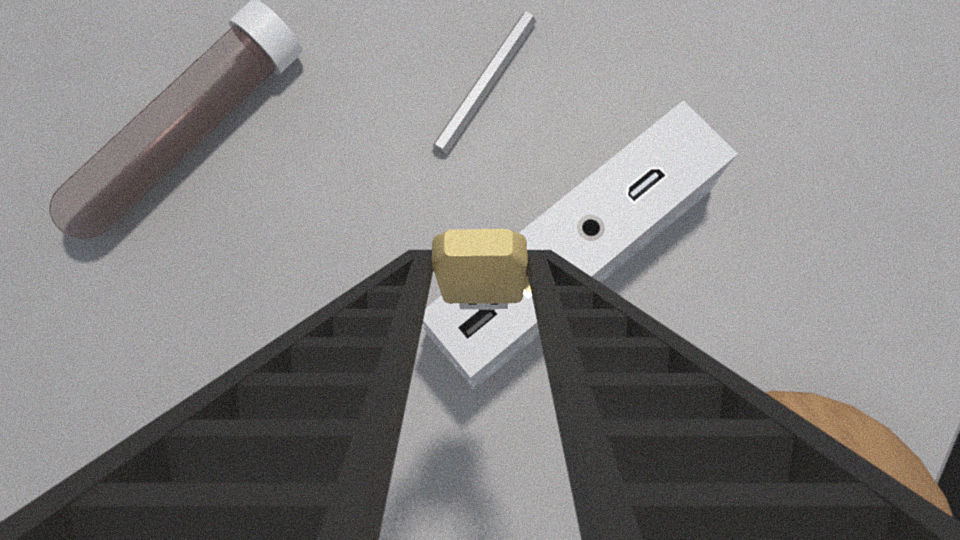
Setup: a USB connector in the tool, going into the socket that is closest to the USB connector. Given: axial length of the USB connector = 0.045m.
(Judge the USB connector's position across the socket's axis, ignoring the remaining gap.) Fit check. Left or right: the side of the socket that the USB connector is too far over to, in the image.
Right

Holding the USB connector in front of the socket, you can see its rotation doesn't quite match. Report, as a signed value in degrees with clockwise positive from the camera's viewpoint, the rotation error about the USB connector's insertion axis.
+40 degrees

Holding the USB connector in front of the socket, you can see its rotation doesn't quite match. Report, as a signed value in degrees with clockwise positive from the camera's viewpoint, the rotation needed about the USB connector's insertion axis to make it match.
-40 degrees

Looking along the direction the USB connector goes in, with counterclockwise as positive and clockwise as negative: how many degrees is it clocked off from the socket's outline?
-40°

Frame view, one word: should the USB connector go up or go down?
up

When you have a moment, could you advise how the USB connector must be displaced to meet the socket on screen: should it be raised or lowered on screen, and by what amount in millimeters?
Raised, 3.5 mm
